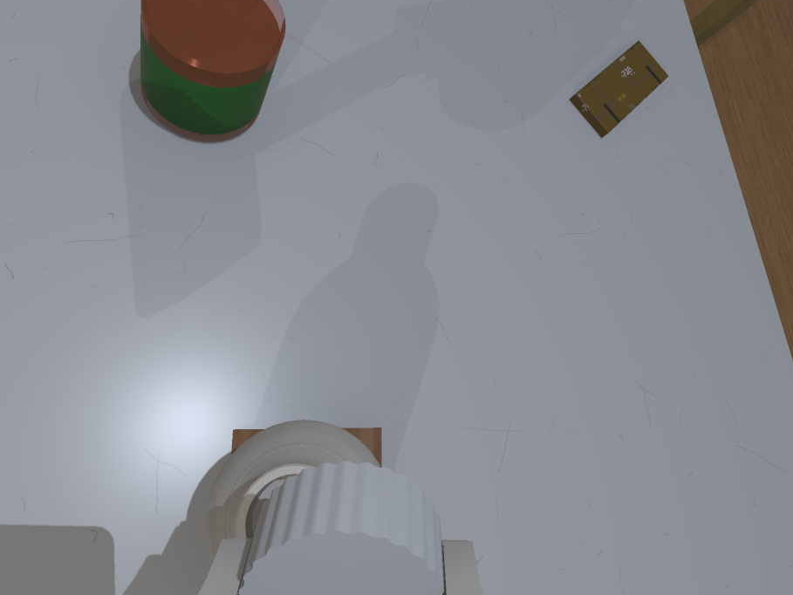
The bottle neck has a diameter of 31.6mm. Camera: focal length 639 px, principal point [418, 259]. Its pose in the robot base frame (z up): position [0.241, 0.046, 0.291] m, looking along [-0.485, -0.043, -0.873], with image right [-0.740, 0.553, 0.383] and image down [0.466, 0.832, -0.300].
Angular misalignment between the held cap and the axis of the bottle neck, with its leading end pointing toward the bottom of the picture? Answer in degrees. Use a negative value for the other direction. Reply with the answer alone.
-43.3

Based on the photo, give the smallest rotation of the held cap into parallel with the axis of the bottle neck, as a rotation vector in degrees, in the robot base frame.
[31, -29, -11]

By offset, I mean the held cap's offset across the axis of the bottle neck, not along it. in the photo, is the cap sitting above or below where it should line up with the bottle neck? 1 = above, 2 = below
1

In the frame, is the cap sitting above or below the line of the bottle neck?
Above

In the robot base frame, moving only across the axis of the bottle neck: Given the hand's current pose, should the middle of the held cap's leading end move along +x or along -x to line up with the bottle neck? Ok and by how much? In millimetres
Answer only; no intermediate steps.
+x, 12 mm

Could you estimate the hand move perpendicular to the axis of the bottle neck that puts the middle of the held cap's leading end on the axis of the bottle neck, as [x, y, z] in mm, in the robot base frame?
[12.2, -7.2, -3.9]

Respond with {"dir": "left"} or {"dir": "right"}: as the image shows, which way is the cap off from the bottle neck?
{"dir": "right"}

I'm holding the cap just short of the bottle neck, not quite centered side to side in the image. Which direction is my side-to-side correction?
Leftward.

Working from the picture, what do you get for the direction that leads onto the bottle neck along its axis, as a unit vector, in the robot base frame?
[-0.21, 0.15, -0.96]

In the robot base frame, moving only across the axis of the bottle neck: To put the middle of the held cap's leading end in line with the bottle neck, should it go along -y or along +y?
-y

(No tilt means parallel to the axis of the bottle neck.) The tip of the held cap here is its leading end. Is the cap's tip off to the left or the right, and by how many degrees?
The right, 4.5°

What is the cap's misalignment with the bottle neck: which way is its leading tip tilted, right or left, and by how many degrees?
Right, 4.5 degrees
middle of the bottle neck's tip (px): [292, 522]
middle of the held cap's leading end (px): [350, 531]
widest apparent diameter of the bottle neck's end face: 118 px
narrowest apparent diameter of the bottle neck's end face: 107 px
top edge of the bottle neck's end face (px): [295, 465]
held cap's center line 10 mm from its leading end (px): [345, 573]
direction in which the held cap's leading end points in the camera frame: [-0.01, -0.42, 0.91]
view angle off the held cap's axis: 47.9°
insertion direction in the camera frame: [-0.13, 0.32, 0.94]

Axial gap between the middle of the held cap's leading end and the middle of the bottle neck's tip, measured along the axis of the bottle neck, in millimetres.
Hard to tell when looking along the axis: about 43 to 64 mm. A side view would settle it.
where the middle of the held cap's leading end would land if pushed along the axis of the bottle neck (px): [345, 516]
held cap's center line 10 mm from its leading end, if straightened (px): [351, 536]
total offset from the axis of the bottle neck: 15 mm
